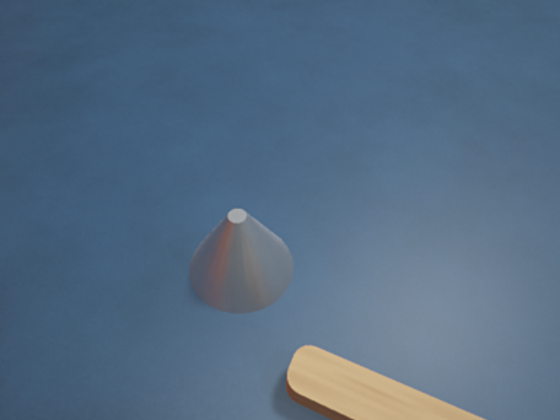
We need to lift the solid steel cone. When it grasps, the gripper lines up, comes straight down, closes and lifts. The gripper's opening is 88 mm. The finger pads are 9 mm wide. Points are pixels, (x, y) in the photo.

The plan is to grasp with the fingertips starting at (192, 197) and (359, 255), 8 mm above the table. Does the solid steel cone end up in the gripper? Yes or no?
No
